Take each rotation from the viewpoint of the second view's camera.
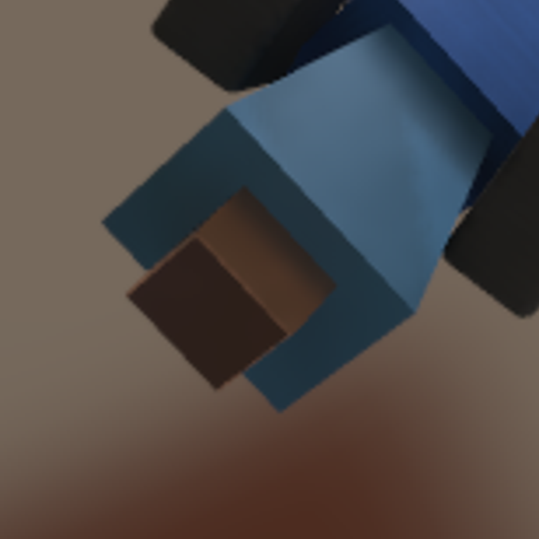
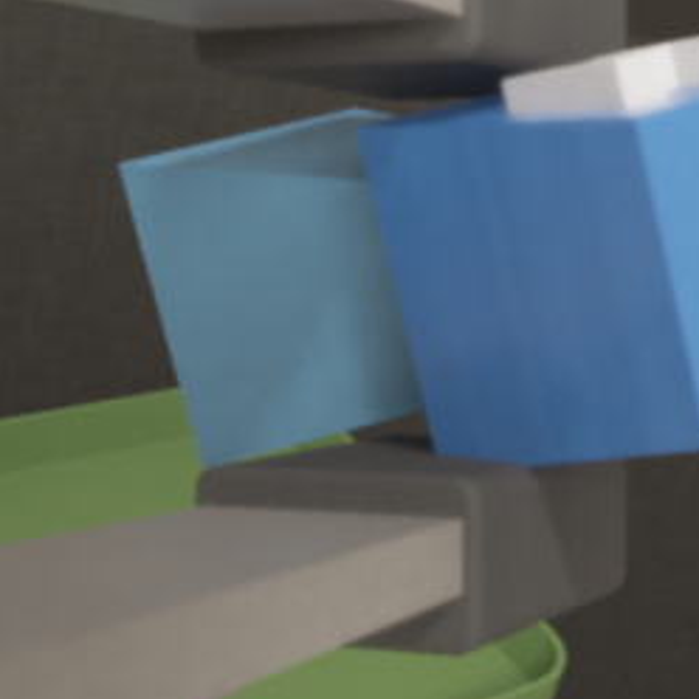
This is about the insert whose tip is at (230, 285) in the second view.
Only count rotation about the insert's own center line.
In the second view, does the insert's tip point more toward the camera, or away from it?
away
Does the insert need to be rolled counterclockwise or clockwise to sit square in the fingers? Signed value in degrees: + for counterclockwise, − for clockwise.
-15
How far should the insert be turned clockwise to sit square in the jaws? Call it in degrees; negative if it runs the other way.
15
